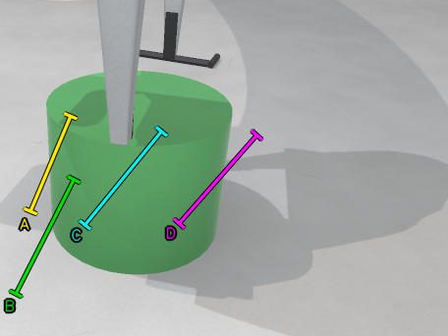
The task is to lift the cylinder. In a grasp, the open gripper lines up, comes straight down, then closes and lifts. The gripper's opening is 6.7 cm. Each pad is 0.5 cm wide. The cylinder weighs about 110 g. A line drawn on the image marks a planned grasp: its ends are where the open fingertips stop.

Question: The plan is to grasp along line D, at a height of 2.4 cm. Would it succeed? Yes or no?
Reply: No
